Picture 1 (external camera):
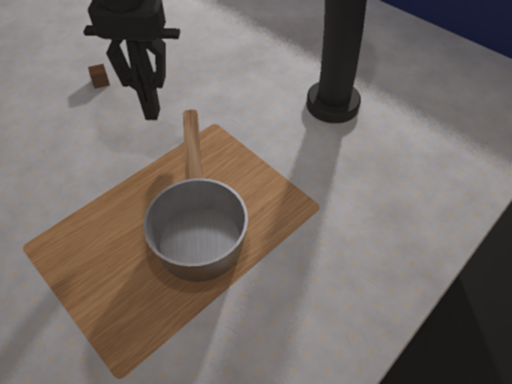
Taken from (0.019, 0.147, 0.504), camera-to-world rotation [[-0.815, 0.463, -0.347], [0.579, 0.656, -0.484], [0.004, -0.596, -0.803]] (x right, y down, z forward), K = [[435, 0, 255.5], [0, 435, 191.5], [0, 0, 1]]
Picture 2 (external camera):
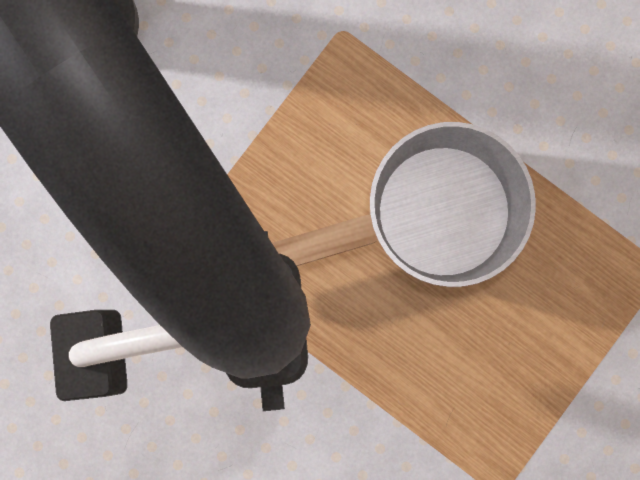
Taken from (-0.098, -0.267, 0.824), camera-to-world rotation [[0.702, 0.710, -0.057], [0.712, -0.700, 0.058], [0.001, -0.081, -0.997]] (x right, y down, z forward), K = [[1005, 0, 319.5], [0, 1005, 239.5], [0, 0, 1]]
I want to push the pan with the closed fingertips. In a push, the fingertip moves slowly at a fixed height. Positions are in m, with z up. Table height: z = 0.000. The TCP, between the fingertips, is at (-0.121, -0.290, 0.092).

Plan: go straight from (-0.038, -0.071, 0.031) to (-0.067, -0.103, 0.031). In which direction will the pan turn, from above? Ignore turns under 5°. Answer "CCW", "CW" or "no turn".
no turn
